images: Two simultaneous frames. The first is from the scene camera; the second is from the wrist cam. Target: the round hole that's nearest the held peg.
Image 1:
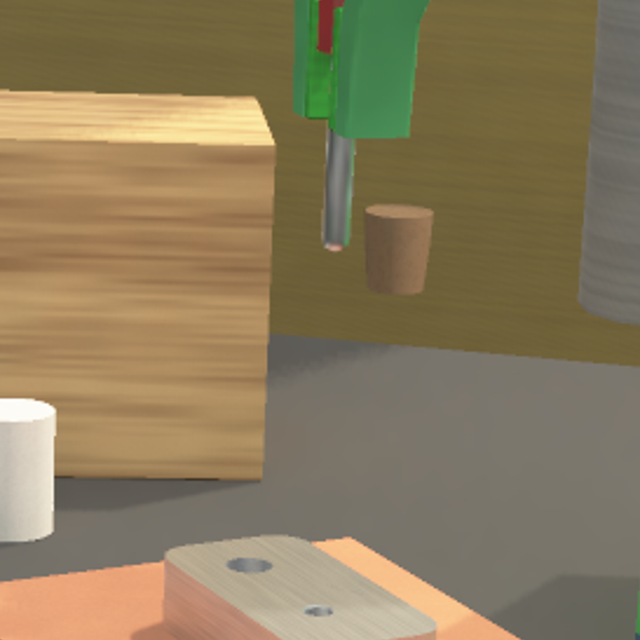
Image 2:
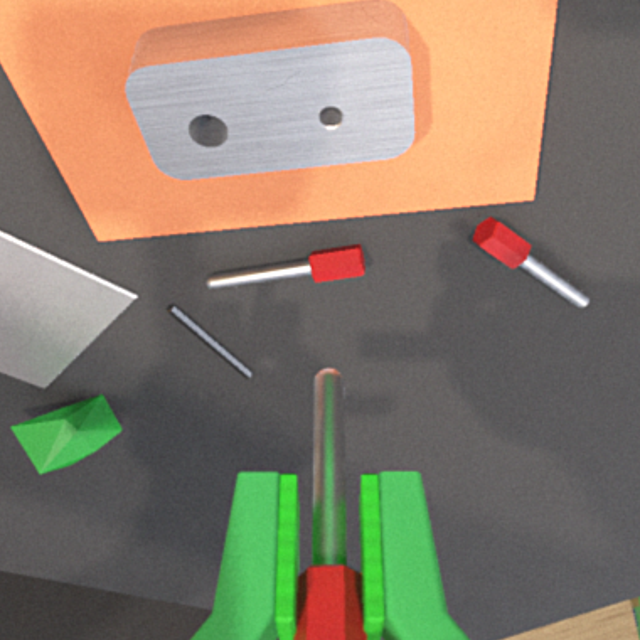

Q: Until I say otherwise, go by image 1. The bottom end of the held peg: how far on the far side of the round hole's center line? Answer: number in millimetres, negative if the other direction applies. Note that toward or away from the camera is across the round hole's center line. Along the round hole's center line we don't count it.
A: 0.0
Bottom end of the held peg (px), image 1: [335, 250]
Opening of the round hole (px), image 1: [318, 610]
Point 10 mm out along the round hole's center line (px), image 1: [320, 557]
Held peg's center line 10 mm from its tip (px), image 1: [338, 193]
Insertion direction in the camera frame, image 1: [-0.04, 0.95, 0.30]
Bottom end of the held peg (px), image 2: [328, 370]
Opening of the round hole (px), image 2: [330, 117]
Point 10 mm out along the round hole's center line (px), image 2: [330, 148]
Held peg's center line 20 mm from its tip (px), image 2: [329, 482]
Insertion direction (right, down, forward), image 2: [0.01, -0.82, 0.58]
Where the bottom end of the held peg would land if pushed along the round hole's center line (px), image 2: [330, 117]
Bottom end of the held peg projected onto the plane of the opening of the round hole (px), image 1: [318, 610]
